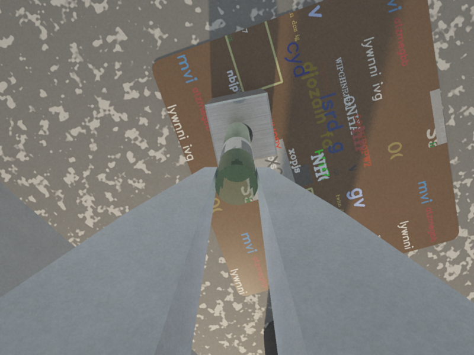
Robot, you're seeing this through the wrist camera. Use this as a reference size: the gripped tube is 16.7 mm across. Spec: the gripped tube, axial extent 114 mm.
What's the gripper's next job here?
Move the gripped tube 2 mm to the right and 5 mm toward the bottom of the picture. Then push it straight in.
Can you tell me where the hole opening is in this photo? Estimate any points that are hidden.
(239, 135)
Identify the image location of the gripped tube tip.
(237, 133)
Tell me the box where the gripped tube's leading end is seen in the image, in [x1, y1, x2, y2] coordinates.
[227, 123, 247, 143]
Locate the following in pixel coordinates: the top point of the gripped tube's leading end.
(237, 123)
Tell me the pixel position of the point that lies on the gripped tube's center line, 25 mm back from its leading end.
(237, 140)
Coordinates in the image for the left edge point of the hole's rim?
(226, 135)
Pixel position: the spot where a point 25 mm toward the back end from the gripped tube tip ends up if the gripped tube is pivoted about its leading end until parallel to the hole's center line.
(237, 140)
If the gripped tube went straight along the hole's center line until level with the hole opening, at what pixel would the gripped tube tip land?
(237, 129)
